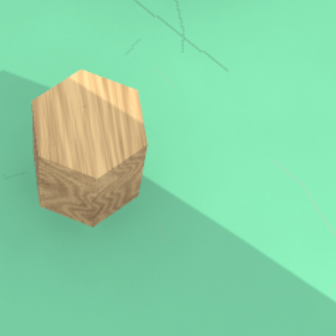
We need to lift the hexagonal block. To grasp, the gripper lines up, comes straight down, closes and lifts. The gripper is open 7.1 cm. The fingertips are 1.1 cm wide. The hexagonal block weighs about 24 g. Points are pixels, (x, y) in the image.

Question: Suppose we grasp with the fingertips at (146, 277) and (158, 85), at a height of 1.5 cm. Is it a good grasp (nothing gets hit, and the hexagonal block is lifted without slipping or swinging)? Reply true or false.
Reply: false
